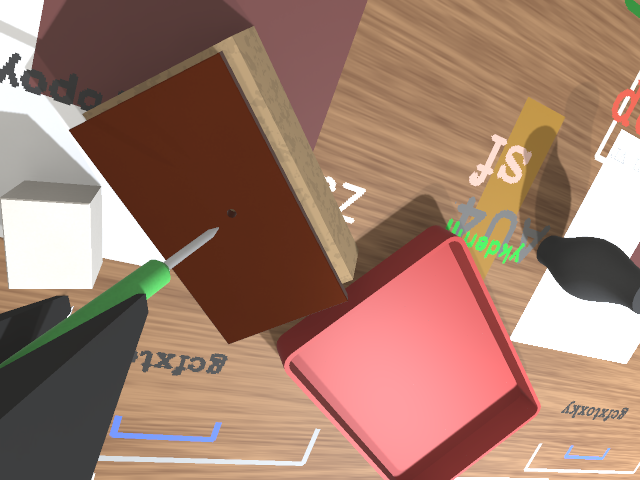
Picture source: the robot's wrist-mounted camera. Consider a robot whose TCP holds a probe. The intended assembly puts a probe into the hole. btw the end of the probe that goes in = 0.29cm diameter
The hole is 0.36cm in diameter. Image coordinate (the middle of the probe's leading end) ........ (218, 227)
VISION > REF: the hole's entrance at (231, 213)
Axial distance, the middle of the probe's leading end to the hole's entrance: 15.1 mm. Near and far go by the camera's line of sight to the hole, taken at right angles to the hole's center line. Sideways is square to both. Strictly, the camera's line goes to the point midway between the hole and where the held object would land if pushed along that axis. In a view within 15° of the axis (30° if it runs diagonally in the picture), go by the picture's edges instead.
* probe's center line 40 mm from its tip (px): (127, 295)
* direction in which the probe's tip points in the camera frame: [0.42, -0.48, 0.77]
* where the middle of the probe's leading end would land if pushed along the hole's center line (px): (226, 209)
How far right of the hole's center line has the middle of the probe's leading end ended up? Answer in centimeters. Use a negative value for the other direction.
-0.24
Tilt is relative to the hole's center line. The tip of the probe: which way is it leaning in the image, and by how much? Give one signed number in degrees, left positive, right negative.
-22°
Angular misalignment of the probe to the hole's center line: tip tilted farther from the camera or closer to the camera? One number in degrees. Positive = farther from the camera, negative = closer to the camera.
-14
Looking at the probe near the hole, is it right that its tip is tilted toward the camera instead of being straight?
Yes
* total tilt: 26 deg
